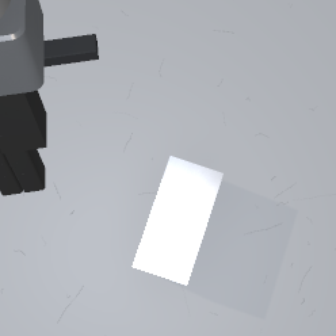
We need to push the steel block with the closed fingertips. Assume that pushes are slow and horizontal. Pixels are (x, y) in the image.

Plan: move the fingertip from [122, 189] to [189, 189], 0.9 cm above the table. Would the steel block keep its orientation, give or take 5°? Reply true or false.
false
